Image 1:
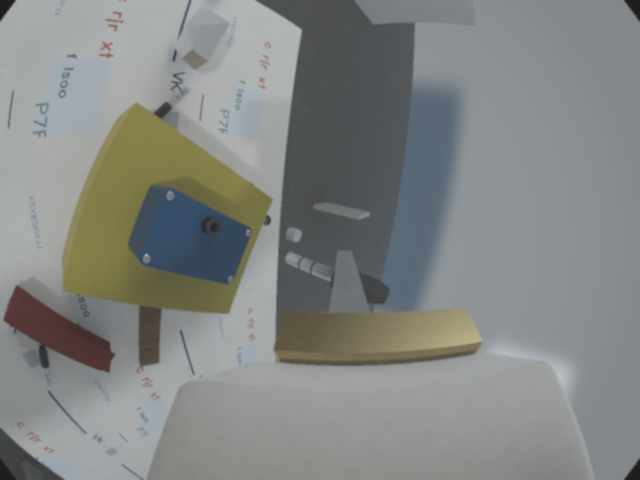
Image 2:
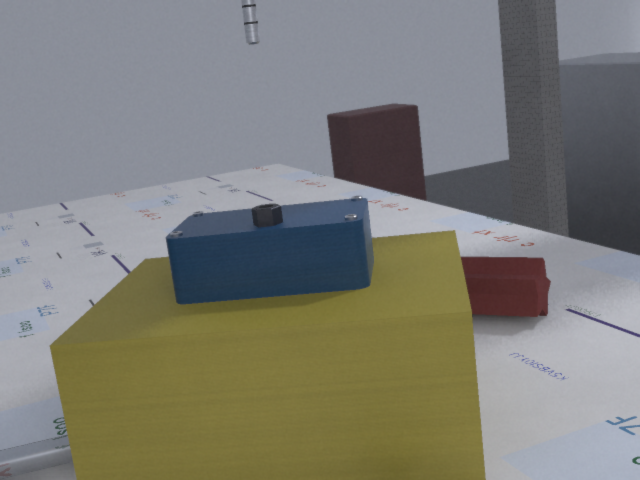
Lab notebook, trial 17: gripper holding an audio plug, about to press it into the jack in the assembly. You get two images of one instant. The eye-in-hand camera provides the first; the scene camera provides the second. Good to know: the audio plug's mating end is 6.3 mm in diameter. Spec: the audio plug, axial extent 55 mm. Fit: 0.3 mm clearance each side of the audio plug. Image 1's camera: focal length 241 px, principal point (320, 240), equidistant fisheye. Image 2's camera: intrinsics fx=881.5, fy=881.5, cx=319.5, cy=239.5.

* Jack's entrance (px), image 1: (214, 227)
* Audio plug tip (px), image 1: (288, 257)
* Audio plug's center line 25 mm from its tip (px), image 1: (328, 273)
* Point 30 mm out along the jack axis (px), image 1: (238, 237)
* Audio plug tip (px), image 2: (253, 44)
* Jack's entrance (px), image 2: (266, 206)
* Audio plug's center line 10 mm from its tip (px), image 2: (250, 21)
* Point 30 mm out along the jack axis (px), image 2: (257, 144)
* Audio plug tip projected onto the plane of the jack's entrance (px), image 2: (275, 205)
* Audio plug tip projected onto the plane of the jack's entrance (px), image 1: (209, 225)

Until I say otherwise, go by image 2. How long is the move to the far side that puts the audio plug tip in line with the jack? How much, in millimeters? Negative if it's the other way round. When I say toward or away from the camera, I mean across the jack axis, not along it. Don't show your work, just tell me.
1

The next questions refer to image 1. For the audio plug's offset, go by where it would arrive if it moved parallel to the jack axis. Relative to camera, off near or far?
Near
